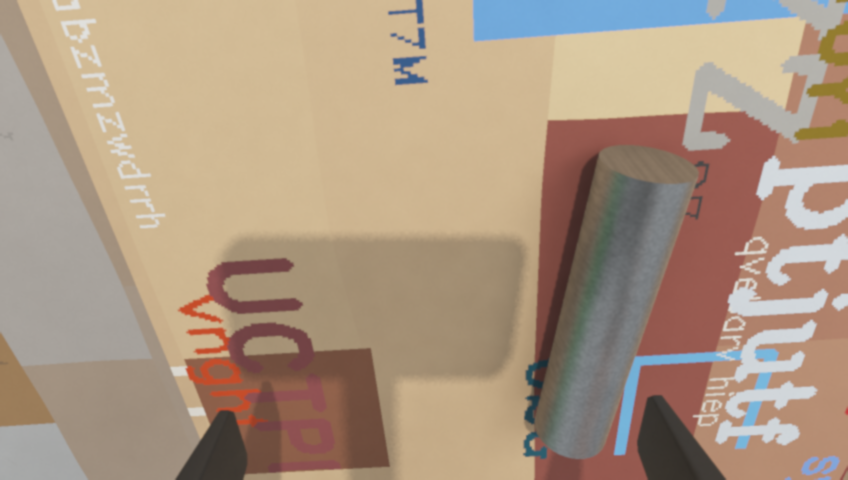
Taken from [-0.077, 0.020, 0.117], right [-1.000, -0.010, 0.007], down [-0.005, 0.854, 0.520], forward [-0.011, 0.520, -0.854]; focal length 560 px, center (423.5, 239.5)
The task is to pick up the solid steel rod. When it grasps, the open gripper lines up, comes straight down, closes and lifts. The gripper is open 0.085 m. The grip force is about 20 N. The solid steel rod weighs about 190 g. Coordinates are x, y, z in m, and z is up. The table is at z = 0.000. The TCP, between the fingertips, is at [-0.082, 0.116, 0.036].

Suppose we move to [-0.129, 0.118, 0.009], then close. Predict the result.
It's held firmly, and lifts cleanly.
